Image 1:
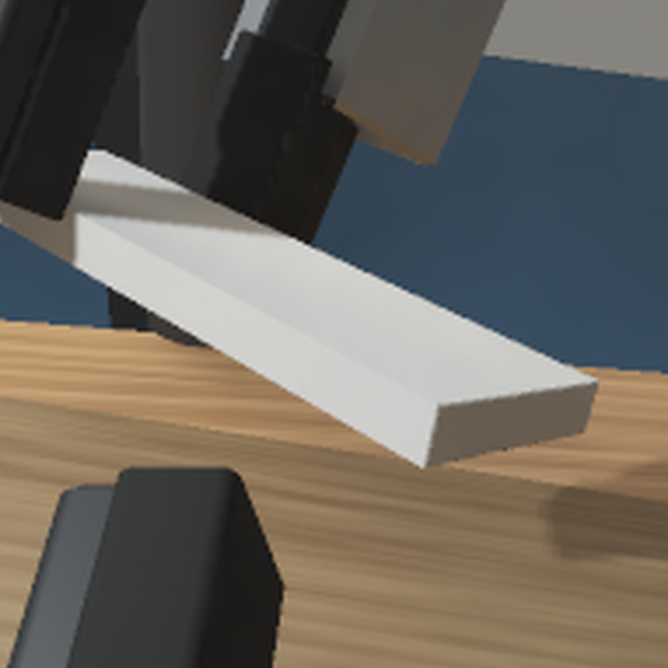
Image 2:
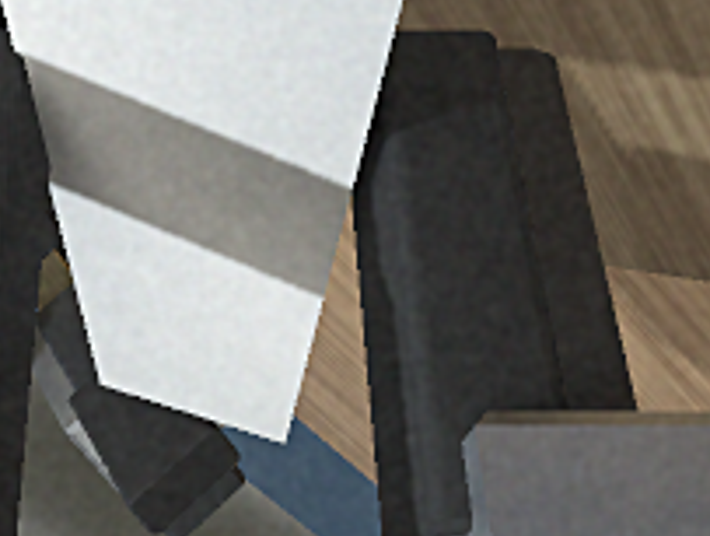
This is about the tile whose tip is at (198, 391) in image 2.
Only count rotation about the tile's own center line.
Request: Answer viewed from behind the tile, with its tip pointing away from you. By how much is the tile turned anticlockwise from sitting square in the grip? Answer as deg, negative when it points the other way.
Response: -17.5
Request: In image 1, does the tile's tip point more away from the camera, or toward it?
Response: Toward
